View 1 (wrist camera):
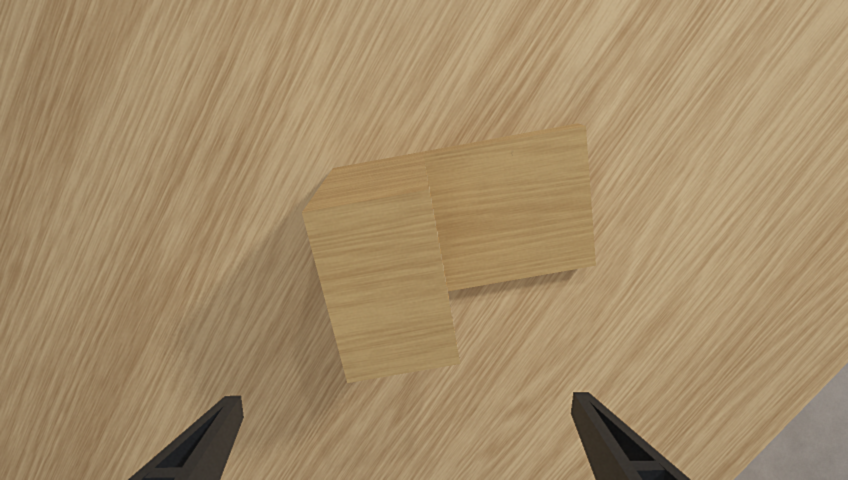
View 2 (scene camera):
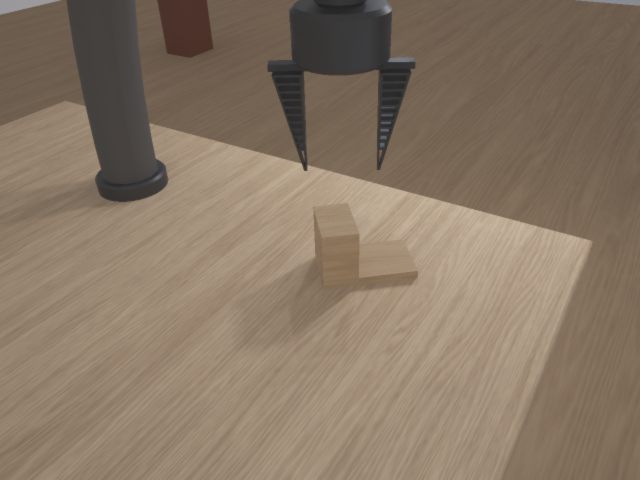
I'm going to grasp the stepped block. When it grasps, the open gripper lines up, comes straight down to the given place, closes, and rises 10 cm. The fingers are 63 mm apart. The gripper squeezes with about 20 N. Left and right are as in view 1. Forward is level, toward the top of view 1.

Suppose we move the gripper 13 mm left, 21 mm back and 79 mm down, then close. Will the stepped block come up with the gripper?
Yes.

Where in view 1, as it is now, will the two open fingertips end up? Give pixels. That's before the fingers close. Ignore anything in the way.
(281, 314) and (462, 313)
